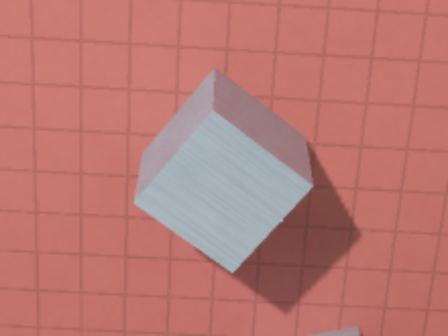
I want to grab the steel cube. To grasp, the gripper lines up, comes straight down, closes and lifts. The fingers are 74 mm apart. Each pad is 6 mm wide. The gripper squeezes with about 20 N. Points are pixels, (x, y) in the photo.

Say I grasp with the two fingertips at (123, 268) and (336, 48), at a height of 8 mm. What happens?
It's held firmly, and lifts cleanly.
